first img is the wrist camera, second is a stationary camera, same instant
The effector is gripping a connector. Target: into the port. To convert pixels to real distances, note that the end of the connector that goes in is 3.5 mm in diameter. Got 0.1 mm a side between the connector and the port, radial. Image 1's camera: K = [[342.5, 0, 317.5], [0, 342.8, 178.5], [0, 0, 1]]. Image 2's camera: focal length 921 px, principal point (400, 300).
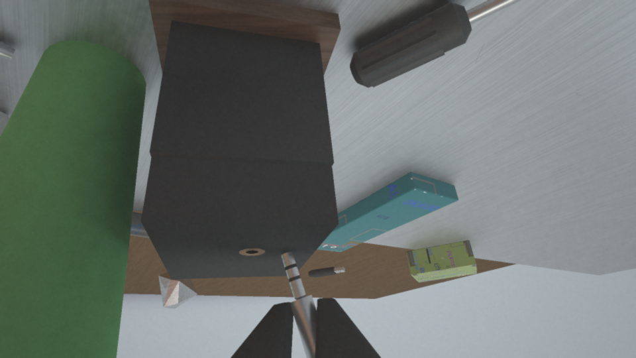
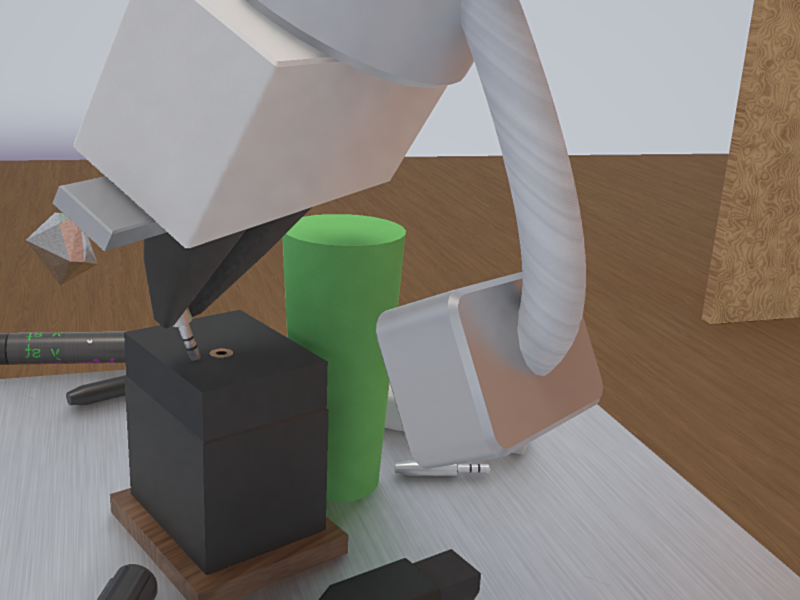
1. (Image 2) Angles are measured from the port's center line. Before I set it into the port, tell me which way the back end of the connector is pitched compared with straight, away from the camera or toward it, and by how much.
Toward the camera by 3.5°

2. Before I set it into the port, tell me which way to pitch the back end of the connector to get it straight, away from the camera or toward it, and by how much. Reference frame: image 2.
Away from the camera by 3.5°

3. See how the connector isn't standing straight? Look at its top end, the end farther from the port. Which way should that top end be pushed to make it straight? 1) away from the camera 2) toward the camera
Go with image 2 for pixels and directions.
1

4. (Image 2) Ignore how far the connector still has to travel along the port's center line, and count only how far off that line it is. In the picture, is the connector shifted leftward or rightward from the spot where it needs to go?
It's shifted leftward.

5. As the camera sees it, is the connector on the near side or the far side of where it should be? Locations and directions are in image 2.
the near side

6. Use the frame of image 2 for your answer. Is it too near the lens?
Yes

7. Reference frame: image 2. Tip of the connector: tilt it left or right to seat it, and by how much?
Left by 16.4°

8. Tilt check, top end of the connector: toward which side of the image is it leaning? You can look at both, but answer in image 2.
Left
